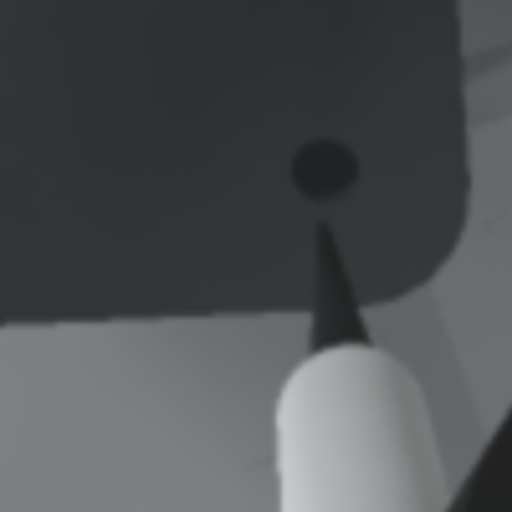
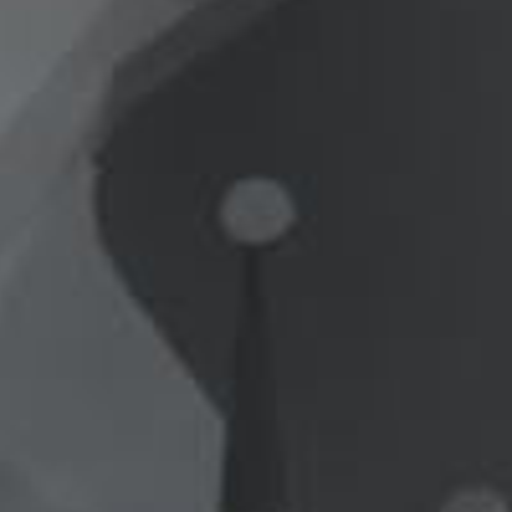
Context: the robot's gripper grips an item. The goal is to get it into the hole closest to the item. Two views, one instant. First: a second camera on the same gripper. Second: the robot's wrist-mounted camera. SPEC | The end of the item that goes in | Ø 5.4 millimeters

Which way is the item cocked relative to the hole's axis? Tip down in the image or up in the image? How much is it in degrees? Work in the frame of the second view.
12° up

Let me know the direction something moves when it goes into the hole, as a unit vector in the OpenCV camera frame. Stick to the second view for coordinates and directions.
[0.03, -0.33, 0.94]

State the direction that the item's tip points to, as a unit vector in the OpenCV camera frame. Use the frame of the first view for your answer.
[-0.07, -0.17, 0.98]

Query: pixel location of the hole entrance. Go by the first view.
(325, 171)

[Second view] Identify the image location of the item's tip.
(251, 250)

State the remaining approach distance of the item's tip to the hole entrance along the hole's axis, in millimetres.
11.5 mm

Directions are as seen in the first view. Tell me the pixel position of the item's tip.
(322, 227)

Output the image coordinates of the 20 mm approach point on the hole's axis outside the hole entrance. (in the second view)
(260, 278)

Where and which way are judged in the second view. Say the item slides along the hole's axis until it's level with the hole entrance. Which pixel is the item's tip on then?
(250, 215)

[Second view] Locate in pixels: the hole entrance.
(257, 214)

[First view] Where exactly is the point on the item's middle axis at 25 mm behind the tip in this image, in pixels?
(335, 312)

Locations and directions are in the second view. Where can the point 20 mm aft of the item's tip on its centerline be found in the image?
(252, 377)

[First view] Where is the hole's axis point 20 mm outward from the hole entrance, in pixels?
(308, 269)

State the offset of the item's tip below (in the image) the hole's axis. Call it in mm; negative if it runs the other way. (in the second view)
+0.1

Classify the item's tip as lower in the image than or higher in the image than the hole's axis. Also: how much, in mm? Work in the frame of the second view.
0.1 mm lower

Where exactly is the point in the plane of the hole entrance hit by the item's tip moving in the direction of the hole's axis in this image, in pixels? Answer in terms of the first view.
(331, 173)

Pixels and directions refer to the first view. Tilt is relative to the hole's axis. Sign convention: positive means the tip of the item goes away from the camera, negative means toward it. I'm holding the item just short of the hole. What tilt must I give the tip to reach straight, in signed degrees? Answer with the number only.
-11

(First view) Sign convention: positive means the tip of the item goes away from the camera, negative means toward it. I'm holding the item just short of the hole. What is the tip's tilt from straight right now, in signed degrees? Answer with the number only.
11
